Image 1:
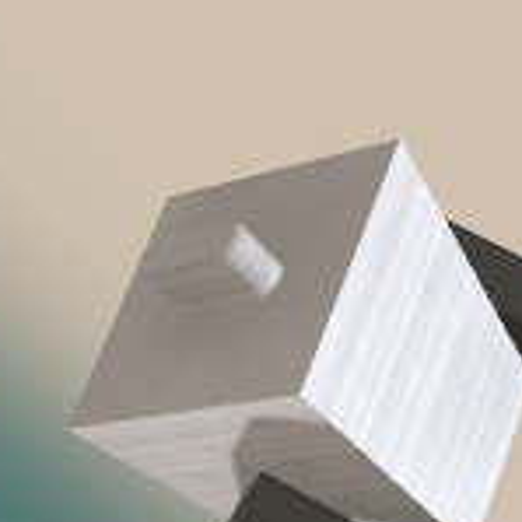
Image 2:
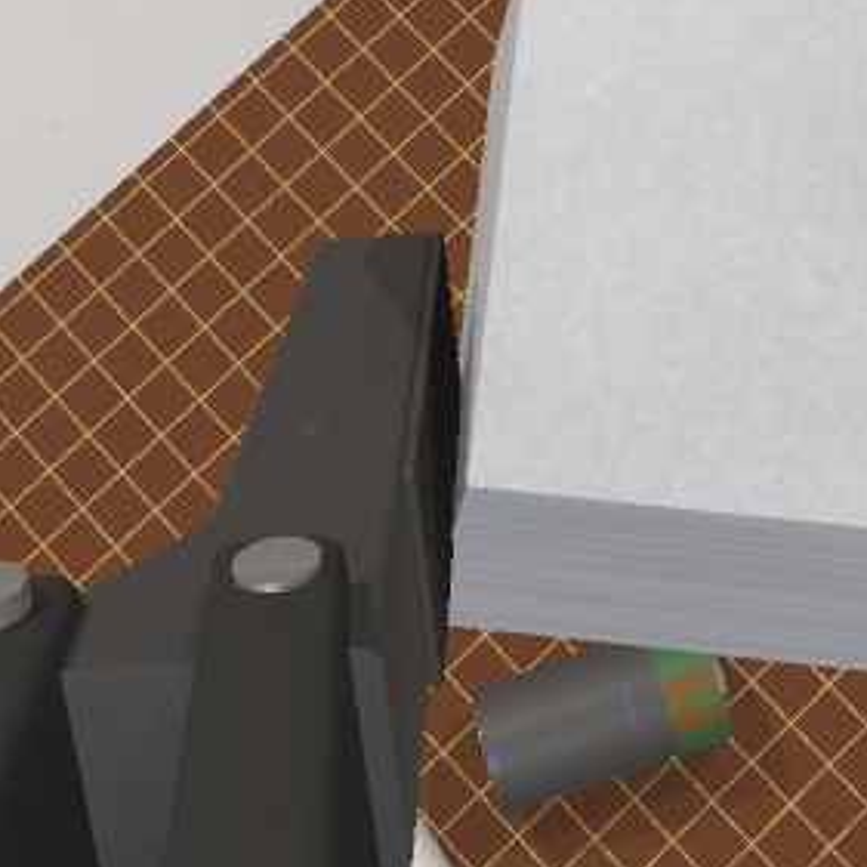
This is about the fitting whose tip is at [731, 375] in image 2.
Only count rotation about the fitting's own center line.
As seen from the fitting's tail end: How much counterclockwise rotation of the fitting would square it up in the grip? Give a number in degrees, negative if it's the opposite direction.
11

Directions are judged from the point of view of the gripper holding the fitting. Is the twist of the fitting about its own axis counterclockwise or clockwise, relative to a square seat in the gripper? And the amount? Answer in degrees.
Clockwise, 11 deg

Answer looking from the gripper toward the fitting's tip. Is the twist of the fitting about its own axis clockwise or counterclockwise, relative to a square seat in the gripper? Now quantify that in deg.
Clockwise, 11 deg
